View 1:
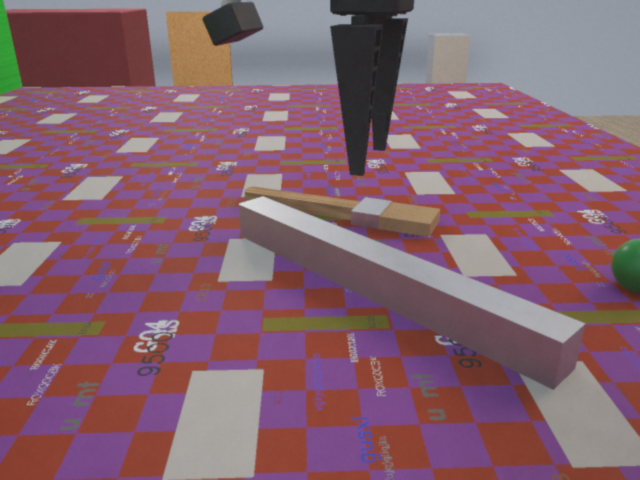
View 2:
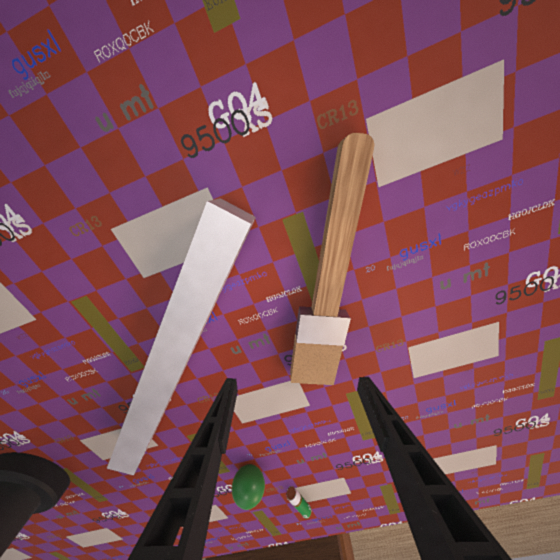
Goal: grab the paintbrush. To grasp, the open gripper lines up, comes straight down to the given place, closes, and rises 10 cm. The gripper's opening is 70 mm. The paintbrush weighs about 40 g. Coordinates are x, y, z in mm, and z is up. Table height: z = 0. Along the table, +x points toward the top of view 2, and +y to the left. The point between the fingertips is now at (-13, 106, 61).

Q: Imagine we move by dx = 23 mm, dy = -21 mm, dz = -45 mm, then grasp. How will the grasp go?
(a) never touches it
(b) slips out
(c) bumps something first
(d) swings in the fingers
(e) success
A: a
